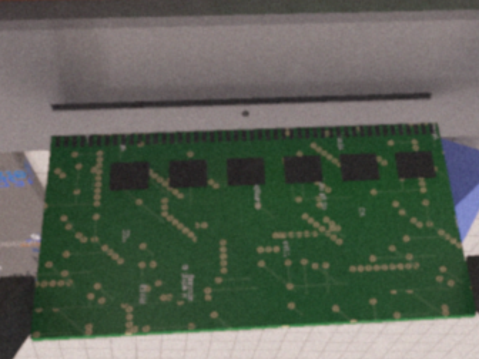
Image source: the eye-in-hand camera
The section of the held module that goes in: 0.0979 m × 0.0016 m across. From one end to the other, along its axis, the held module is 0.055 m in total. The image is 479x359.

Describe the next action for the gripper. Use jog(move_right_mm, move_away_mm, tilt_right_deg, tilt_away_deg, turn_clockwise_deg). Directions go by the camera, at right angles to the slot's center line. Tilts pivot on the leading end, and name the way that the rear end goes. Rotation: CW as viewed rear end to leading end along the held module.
jog(-0.5, 0.0, 0, 0, 0)
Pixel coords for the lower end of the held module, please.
(248, 130)
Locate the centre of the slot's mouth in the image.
(244, 102)
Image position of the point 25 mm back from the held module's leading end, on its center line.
(252, 213)
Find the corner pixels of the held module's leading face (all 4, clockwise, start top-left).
(61, 134), (427, 121), (426, 126), (63, 138)
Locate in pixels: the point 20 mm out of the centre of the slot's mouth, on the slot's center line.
(247, 164)
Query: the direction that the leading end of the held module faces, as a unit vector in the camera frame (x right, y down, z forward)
[-0.08, -0.90, 0.43]
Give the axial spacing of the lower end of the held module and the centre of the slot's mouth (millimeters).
9.3 mm
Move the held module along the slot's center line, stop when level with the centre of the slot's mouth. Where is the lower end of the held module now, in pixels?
(246, 102)
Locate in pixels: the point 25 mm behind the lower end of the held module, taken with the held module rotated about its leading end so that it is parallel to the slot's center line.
(252, 213)
